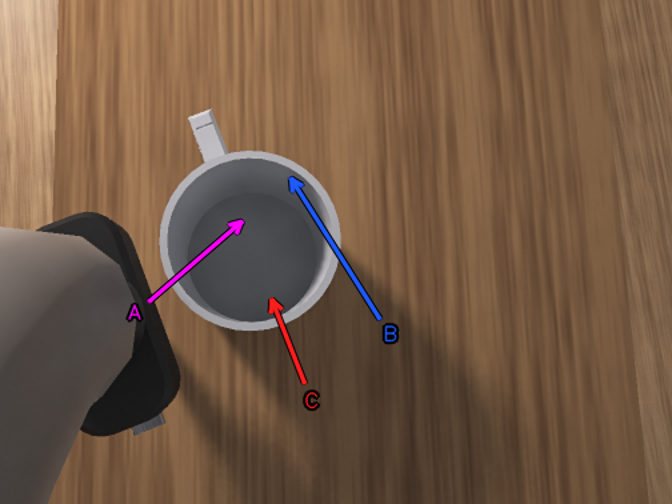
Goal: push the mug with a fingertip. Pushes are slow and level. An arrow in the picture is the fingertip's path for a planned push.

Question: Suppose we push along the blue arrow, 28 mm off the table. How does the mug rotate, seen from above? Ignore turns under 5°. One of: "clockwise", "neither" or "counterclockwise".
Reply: counterclockwise
